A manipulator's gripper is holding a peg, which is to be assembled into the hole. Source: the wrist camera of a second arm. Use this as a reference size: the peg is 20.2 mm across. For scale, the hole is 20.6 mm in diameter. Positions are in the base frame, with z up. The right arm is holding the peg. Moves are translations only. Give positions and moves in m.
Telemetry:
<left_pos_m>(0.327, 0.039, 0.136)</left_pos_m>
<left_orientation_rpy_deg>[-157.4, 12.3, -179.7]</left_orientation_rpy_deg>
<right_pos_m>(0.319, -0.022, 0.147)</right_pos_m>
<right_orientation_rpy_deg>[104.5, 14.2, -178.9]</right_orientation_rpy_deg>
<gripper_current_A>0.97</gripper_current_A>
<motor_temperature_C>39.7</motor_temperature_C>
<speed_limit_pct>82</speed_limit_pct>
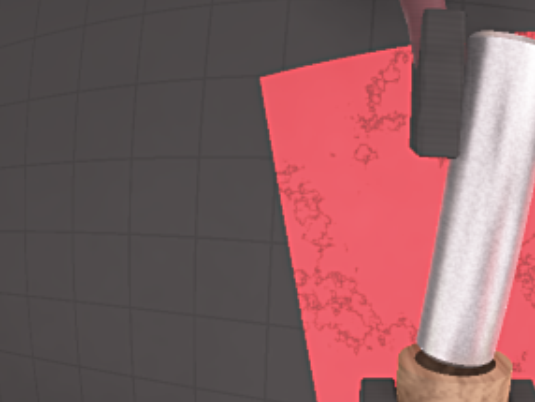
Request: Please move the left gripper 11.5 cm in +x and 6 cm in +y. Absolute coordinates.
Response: (0.442, 0.099, 0.136)
